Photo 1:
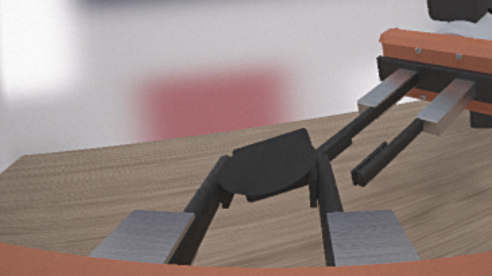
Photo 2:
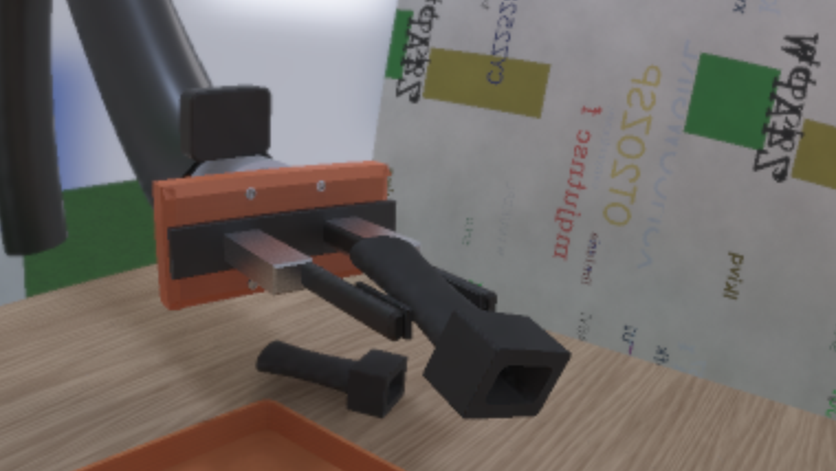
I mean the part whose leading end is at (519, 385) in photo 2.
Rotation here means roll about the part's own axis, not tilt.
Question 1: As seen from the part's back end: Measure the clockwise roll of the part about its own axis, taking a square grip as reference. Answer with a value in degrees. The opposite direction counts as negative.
-17
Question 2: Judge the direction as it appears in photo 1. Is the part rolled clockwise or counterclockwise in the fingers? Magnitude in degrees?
Counterclockwise, 17°
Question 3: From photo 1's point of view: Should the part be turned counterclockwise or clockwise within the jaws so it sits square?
Clockwise
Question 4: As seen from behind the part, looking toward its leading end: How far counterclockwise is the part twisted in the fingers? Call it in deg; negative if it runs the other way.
17
